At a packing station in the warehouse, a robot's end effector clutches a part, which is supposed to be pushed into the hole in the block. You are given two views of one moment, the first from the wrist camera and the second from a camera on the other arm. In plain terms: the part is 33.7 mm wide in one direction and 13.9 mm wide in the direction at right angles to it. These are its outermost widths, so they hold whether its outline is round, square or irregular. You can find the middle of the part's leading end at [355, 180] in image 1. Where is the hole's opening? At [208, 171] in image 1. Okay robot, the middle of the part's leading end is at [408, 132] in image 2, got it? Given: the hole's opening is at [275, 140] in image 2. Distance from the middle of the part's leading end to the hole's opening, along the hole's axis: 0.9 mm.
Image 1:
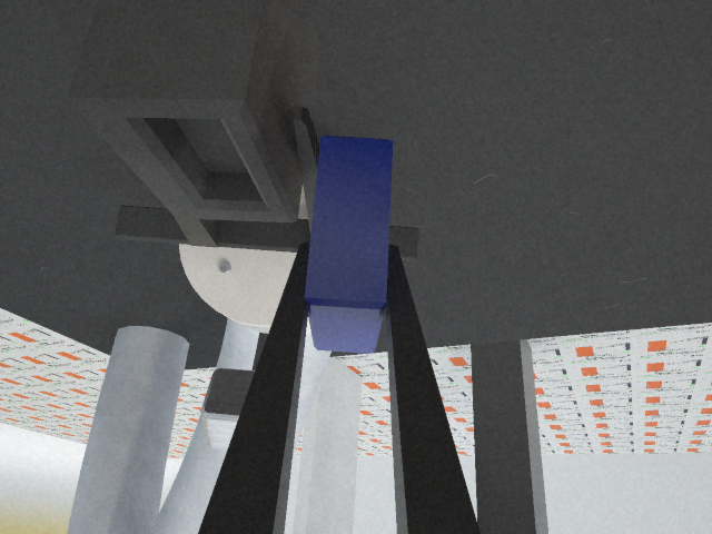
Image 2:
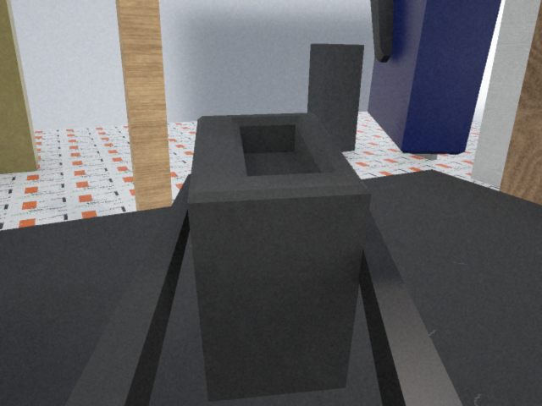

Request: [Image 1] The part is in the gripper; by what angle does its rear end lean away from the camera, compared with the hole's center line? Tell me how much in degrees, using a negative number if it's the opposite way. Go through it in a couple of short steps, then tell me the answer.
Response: Leading end at [355, 180]
30 mm back along its center line: [346, 309]
If it were straight, that would be at [342, 311]
The difference has a component of 2.0 px closer to the camera
At about 1.53 px/mm, that's 2.0 / 1.53 = 1.3 mm
Its rear end leans asin(1.3 / 30) = 2° that way, so its leading end points farther from the camera
So: -2
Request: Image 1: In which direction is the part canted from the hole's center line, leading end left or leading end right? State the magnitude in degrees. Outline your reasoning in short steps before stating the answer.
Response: Leading end at [355, 180]
30 mm back along its center line: [346, 309]
If it were straight, that would be at [342, 311]
The difference has a component of 2.4 px right
At about 4.92 px/mm, that's 2.4 / 4.92 = 0.5 mm
Its rear end leans asin(0.5 / 30) = 1° that way, so its leading end points left
So: left, 1°
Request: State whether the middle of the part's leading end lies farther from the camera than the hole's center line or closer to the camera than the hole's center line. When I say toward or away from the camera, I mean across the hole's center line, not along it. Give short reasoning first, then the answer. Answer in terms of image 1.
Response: Image 1: leading end at [355, 180], hole at [208, 171]
Image 2: leading end at [408, 132], hole at [275, 140]
Let g be the gap along the axis, d the offset away from image 1's camera, and s the offset to the right in image 1
s ≈ 32.4 mm
In image 1 it looks -5.5 mm out along the axis: 0.89 g + 0.46 d - 0.06 s = -5.5
In image 2 it looks 2.1 mm out along the axis: 0.94 g - 0.34 d - 0.06 s = 2.1
Solving: g = 0.9 mm, d = -9.4 mm
So: closer
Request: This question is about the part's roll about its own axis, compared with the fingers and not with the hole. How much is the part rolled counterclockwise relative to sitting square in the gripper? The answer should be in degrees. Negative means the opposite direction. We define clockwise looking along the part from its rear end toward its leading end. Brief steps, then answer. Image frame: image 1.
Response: Across its leading end, its midline runs from [328, 178] to [382, 182]
Square in the fingers, that would run from [328, 178] to [382, 182]
So it's rolled about 0°
So: 0
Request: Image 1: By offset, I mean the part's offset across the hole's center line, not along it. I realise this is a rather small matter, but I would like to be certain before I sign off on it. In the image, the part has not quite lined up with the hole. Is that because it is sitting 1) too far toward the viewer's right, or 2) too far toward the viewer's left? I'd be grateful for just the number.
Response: 1
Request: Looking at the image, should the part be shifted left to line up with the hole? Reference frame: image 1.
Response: Yes
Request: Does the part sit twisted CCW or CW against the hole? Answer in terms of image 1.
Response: It sits twisted 6° CW.
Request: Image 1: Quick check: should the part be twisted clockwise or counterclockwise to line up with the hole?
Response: counterclockwise
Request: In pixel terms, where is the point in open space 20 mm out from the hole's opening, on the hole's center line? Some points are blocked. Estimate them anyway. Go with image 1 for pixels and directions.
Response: [192, 252]
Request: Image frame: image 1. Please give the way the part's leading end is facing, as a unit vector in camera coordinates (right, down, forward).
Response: [0.06, -0.92, 0.38]
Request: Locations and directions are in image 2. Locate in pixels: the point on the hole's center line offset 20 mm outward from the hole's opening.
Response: [276, 55]
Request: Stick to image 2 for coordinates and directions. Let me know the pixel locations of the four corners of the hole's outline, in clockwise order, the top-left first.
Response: [239, 119], [295, 117], [324, 168], [247, 172]
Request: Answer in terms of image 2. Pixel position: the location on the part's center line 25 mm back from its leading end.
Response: [427, 25]
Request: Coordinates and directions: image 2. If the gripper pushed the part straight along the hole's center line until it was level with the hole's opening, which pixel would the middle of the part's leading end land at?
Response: [407, 136]
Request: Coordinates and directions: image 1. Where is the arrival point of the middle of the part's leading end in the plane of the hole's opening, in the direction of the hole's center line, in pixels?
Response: [355, 176]
